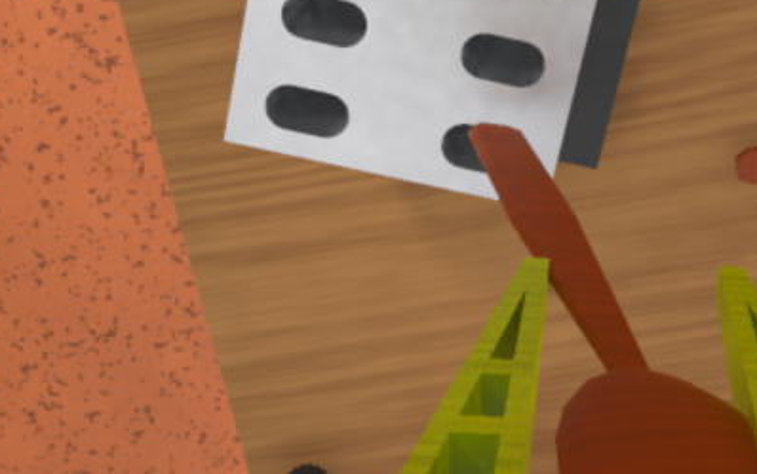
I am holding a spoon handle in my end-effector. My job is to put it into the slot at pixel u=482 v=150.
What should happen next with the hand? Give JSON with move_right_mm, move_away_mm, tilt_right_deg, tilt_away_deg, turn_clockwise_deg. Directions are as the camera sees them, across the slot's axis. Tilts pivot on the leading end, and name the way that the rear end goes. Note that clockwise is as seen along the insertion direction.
{"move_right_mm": -0.6, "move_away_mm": 10.1, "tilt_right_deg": -16, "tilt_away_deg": 8, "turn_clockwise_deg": -1}
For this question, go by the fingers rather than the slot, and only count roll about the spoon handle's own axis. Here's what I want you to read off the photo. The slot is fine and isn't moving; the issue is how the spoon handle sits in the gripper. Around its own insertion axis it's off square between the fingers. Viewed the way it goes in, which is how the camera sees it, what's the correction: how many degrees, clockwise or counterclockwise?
11 degrees counterclockwise
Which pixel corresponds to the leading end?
[492, 128]
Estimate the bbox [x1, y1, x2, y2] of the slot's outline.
[441, 123, 524, 176]
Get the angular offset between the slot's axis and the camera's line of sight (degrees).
25°
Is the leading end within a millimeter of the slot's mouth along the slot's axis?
no
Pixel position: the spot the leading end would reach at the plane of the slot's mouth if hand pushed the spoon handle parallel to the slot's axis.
[498, 109]
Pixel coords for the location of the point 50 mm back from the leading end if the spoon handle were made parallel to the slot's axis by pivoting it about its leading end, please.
[451, 259]
